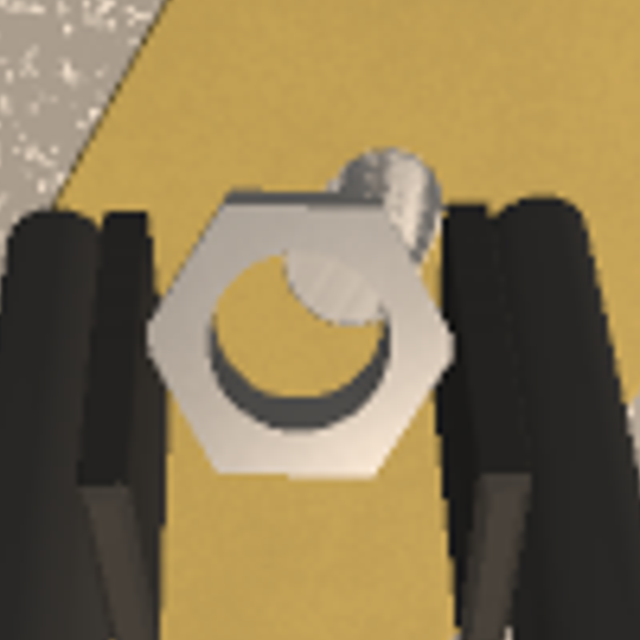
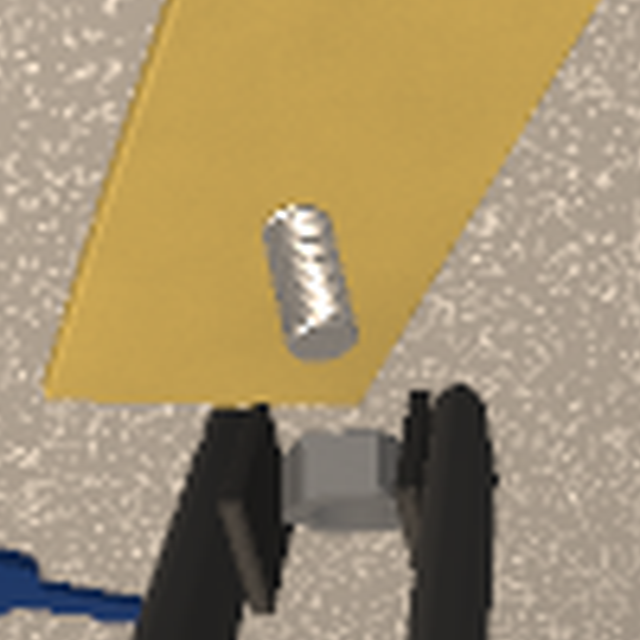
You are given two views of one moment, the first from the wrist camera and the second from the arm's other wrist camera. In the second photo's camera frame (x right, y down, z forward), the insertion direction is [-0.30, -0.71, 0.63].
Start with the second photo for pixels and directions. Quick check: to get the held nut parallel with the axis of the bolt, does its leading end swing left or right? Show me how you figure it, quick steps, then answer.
Leading end at (350,450)
10 mm back along its center line: (353,545)
If it were straight, that would be at (372,537)
The difference has a component of 20.9 px left
At about 10.17 px/mm, that's 20.9 / 10.17 = 2.1 mm
Its rear end leans asin(2.1 / 10) = 12° that way, so its leading end points right
Answer: Left

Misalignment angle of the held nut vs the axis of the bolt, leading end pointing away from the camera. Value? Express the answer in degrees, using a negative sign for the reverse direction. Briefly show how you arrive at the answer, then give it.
If it were straight, the held nut would be seen about 62° from end-on
It's seen about 71° from end-on
Its rear end leans 71 - 62 = 9° farther from the camera, so its leading end points closer to the camera
Answer: -9

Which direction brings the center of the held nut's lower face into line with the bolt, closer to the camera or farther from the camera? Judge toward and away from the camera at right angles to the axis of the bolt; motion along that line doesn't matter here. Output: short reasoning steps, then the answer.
The second photo: leading end at (350,450), bolt at (323,343)
The first photo: leading end at (298,316), bolt at (345,265)
Let g be the gap along the axis, d the offset away from the second photo's camera, and s the offset to the right in the second photo
s ≈ 0.1 mm
In the second photo it looks 11.2 mm out along the axis: 0.84 g + 0.54 d = 11.2
In the first photo it looks 3.5 mm out along the axis: 0.33 g - 0.84 d + 0.43 s = 3.5
Solving: g = 12.8 mm, d = 0.9 mm
Answer: Closer

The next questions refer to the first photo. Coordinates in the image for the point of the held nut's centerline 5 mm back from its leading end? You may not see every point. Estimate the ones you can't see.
(299,335)

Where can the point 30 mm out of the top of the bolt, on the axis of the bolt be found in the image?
(208,465)

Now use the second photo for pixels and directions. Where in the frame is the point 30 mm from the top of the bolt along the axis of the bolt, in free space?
(387,600)

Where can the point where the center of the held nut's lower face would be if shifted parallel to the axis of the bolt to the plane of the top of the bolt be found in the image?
(325,347)

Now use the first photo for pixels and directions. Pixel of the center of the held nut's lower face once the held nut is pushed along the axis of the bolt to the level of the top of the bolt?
(345,250)
